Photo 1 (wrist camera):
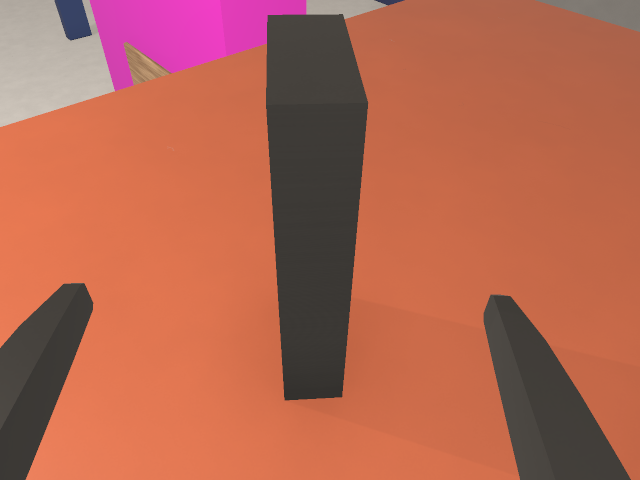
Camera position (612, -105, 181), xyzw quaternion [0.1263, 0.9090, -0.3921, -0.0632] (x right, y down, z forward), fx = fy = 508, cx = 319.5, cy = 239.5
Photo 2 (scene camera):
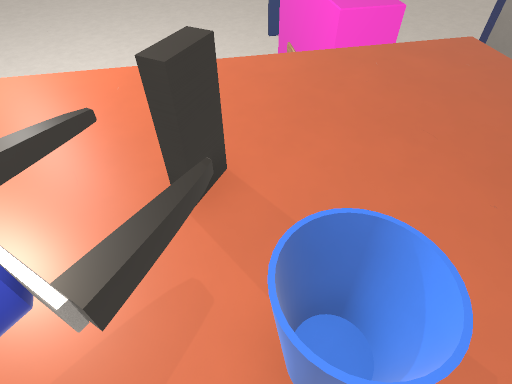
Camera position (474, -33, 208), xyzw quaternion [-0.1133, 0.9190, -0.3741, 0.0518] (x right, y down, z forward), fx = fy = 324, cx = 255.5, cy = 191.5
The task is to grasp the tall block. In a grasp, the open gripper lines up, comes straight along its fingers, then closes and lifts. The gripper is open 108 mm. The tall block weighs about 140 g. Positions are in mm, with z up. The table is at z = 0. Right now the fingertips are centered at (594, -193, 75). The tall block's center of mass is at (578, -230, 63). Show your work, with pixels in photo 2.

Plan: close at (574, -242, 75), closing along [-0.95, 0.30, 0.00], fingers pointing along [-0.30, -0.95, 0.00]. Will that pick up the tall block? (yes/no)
Open fingertips: (149, 86) and (257, 124)
Their height above the table: 75 mm
Way in: clear.
The fingers overlap it by 41 mm from their tips.
Width at the pads: 25 mm
Once gripped, the pads press on it head-on.
Weight: about 140 g
Center of mass: (191, 124)
The pads can hold that.
Answer: yes
